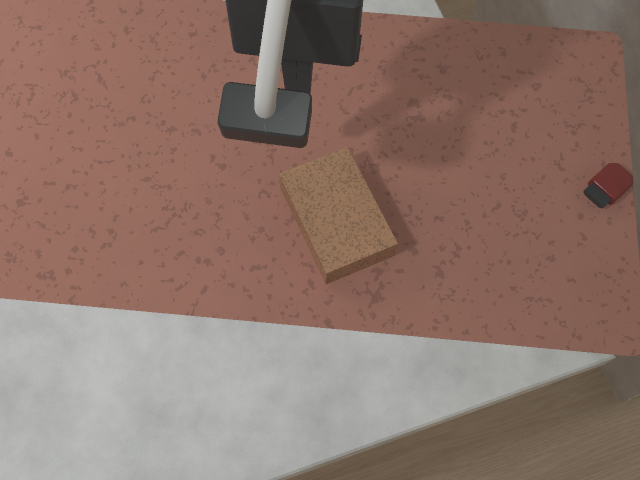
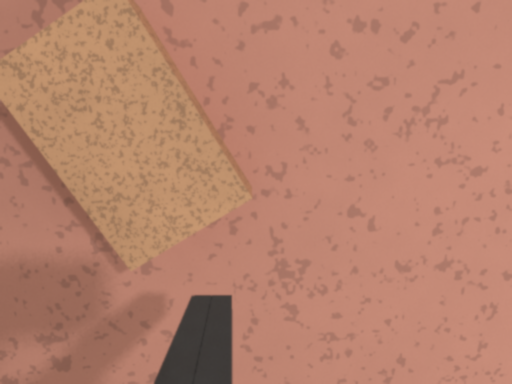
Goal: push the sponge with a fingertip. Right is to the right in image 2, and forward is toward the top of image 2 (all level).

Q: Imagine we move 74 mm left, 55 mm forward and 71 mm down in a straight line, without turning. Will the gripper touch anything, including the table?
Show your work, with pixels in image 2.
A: Path of the gripper's tip: (212, 309) to (84, 140)
Height above the table: 65 mm to -6 mm
After 61 mm, a finger hits the sponge at (143, 192).
Answer: Yes.
